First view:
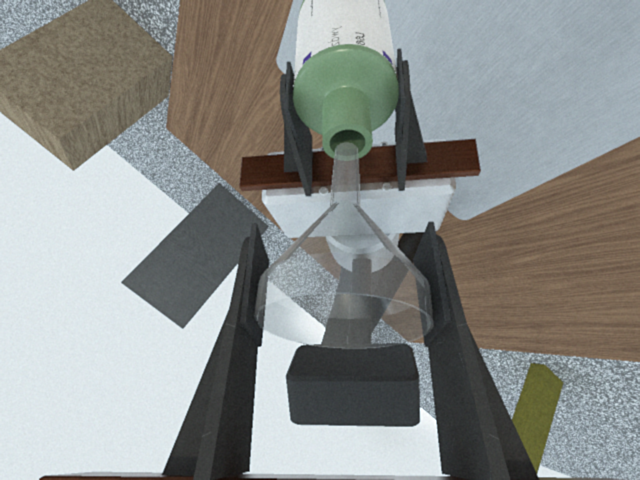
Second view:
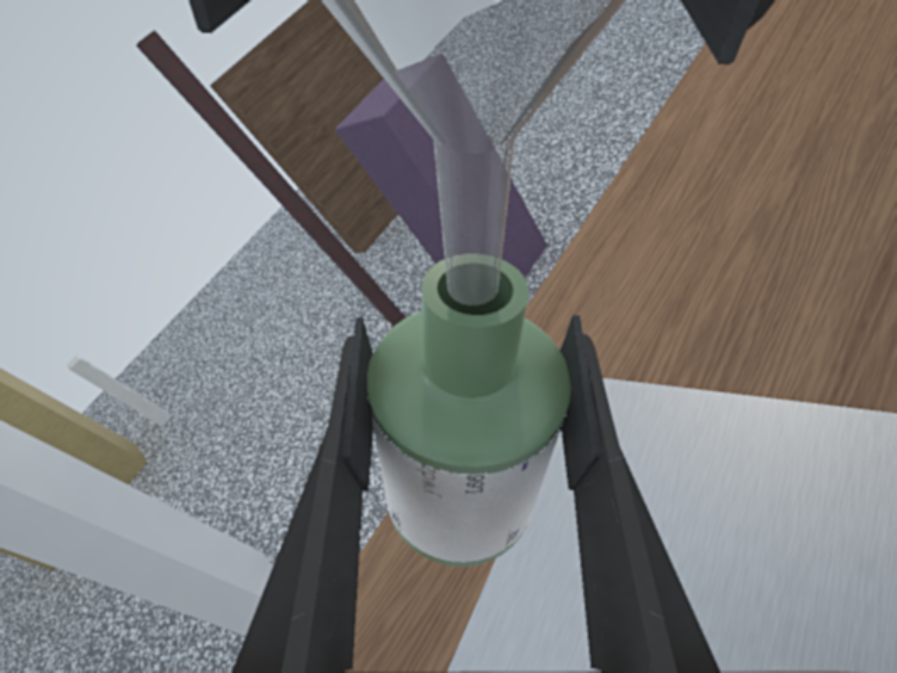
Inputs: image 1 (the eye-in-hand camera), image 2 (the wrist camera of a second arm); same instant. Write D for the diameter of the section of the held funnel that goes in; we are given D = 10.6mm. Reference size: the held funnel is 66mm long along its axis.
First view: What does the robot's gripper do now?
Swing the held funnel's tail end 3° right, pivoting on its tip. Move the held funnel 2 mm to the near side. Then guide it straight in.
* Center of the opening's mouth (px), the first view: (347, 143)
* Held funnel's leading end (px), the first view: (346, 150)
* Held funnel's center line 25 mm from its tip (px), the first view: (345, 205)
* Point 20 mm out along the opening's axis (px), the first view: (349, 185)
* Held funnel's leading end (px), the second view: (473, 287)
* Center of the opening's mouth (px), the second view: (475, 287)
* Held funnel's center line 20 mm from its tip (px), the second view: (473, 180)
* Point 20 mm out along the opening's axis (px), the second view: (482, 185)
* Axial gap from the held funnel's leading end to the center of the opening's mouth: 2 mm
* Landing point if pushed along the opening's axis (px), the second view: (472, 295)
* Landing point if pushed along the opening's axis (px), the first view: (346, 147)
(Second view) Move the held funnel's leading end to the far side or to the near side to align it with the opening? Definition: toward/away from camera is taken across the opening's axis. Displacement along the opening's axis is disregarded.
Far side
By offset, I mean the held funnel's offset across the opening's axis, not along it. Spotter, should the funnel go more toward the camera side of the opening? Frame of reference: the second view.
No
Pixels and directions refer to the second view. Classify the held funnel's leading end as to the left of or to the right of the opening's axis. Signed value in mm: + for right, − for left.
0
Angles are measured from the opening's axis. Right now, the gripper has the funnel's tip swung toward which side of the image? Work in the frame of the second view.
Right
